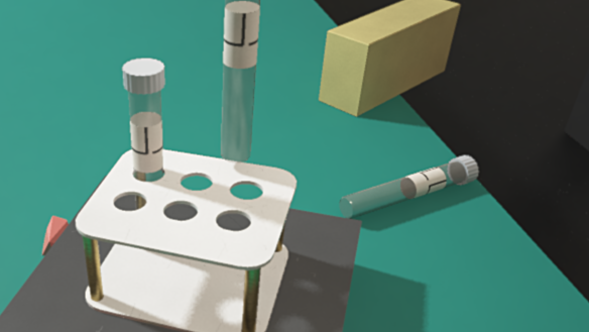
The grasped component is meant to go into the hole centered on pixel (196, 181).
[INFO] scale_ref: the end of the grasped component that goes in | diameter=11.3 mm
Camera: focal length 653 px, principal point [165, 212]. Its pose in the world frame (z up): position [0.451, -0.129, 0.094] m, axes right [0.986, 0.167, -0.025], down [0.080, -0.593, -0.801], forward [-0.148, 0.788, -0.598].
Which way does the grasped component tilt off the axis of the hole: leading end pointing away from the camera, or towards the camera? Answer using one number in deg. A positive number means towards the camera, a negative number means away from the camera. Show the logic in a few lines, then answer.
If it were straight, the grasped component would be seen about 58° from end-on
It's seen about 58° from end-on
Its back end leans 58 - 58 = 0°
Final answer: 0
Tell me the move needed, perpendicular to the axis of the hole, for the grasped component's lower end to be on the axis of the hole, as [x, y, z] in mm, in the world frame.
[-13.1, -13.5, 0.0]
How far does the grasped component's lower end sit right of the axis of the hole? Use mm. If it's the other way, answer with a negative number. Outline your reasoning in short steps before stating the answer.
Leading end at [235, 155], hole at [196, 181]
Gap along the axis ≈ 3.7 mm
Pushed straight in, it lands at [235, 164]
Its miss has a component of 38.1 px right
Scale that way ≈ 2.67 px/mm
Offset = 38.1 / 2.67 = 14.3 mm
Final answer: 14.3
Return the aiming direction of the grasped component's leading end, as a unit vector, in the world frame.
[0.00, 0.00, -1.00]
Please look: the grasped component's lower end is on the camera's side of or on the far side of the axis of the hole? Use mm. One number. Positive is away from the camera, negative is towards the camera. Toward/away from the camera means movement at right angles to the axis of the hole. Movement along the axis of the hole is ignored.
12.3
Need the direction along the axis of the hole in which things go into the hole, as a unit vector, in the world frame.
[0.00, 0.00, -1.00]
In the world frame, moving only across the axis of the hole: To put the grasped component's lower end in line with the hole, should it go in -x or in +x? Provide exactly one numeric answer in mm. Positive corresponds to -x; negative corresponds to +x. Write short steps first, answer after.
Move right ≈ -14.3 mm, along [1.00, 0.09, 0.00]
Move away from the camera ≈ -12.3 mm, along [-0.09, 1.00, 0.00]
x: -14.3 × 1.0 + -12.3 × -0.09 = -13.2 mm
Final answer: 13.2
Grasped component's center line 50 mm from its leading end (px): [241, 27]
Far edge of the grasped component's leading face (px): [235, 149]
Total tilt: 0 degrees
